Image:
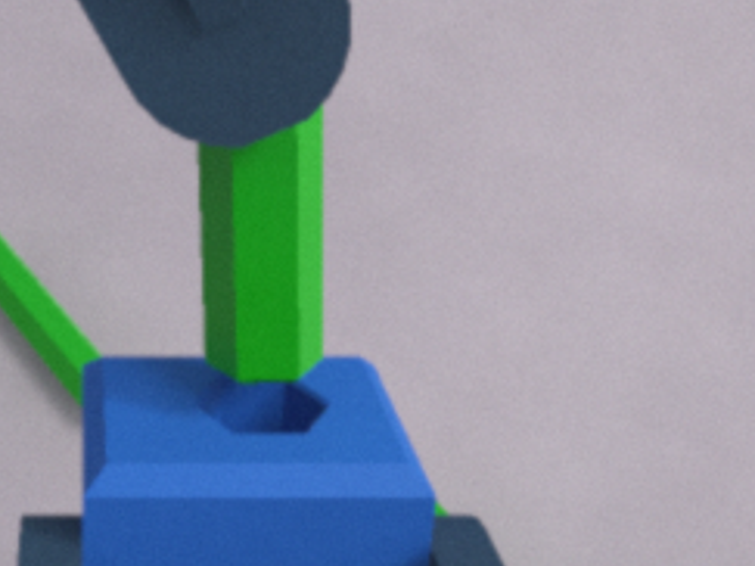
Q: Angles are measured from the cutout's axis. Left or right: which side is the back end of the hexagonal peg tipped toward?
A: Left
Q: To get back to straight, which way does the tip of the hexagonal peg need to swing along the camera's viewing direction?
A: Away from the camera
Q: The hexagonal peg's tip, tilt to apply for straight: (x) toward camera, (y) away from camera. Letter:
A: y
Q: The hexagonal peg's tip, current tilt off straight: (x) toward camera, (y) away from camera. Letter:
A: x
